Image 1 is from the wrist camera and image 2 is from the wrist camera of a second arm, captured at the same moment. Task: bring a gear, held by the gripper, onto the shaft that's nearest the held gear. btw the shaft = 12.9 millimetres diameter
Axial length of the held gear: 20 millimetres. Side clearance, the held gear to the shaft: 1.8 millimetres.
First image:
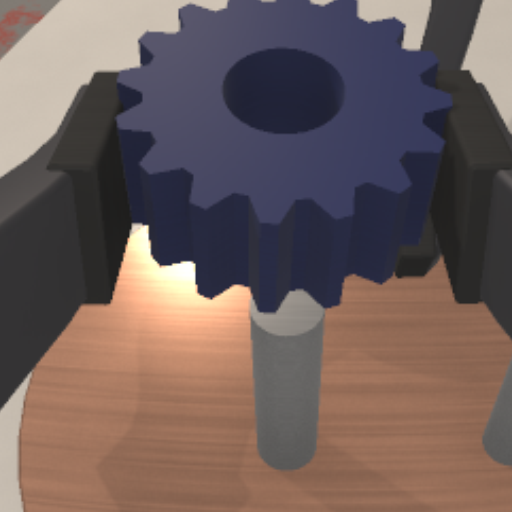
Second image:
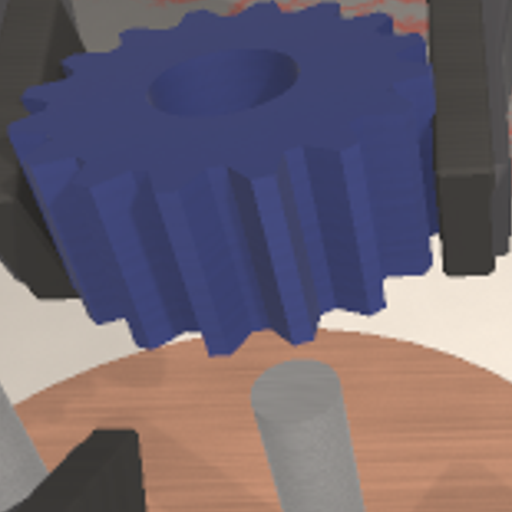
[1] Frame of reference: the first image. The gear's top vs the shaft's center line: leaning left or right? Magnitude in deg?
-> Right, 1.8 deg

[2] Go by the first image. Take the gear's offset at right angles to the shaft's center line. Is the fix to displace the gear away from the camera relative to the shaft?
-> No

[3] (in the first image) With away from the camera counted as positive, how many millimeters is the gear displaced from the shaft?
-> 1.5 mm

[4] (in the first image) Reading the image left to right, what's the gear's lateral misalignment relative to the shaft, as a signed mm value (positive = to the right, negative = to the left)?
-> -1.1 mm

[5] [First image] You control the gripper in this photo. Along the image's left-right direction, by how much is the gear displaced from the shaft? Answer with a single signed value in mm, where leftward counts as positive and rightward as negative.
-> +1.1 mm

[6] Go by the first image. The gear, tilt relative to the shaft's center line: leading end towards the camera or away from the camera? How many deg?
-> Away, 3.1 deg

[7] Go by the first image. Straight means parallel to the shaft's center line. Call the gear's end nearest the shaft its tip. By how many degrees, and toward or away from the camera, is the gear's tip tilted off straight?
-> 3.1 degrees, away from the camera.

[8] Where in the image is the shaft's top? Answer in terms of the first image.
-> (287, 305)

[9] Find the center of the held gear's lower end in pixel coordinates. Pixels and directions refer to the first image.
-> (279, 184)

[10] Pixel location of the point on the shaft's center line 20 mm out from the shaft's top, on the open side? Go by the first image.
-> (287, 231)

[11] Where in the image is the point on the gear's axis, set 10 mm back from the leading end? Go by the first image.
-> (281, 139)

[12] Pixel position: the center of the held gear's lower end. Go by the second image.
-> (263, 234)

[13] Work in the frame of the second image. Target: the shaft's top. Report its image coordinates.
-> (295, 390)

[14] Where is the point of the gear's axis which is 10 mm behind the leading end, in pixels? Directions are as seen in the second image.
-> (244, 161)

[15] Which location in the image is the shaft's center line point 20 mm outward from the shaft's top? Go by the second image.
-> (269, 283)

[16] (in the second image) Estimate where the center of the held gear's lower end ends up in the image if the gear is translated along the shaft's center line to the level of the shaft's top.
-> (302, 397)

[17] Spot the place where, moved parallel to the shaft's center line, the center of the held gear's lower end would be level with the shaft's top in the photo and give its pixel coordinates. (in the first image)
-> (280, 297)

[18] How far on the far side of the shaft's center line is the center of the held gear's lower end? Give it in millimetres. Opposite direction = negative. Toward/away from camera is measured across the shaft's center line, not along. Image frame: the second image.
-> -1.8

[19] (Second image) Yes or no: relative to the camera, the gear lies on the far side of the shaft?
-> No
